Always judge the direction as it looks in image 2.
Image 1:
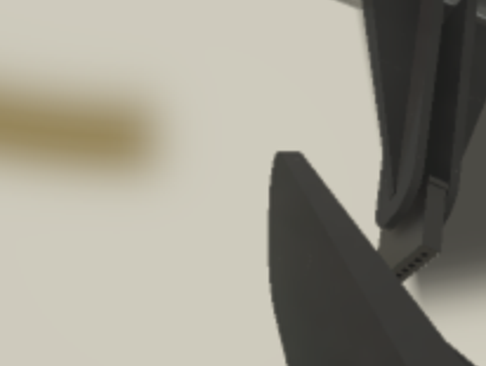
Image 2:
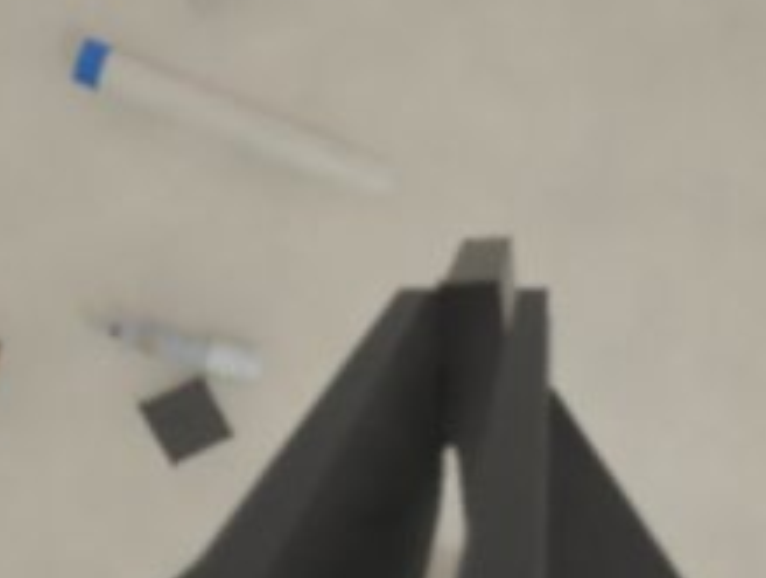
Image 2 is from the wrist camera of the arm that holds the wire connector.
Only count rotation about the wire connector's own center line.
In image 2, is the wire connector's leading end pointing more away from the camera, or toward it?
Away

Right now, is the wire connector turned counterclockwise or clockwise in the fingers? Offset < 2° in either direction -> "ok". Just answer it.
Counterclockwise
